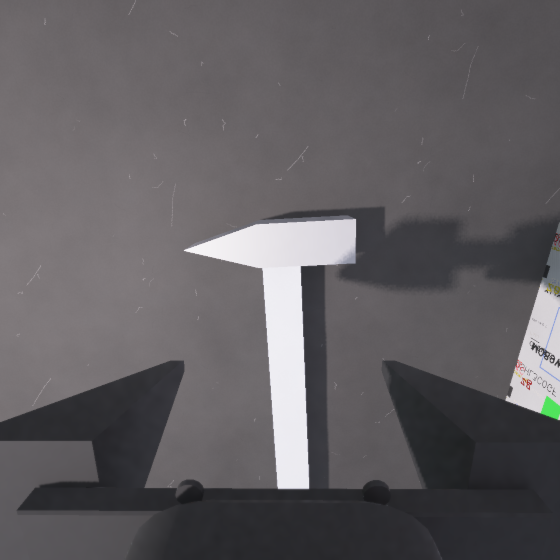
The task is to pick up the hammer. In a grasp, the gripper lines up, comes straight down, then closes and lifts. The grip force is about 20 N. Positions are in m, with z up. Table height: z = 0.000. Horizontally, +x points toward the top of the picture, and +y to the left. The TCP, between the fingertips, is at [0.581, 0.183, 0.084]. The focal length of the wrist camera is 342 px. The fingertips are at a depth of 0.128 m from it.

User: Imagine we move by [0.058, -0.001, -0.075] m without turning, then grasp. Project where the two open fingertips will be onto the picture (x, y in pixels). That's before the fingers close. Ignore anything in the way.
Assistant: [216, 198] and [353, 197]

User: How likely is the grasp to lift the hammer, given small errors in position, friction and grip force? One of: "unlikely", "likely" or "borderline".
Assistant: unlikely
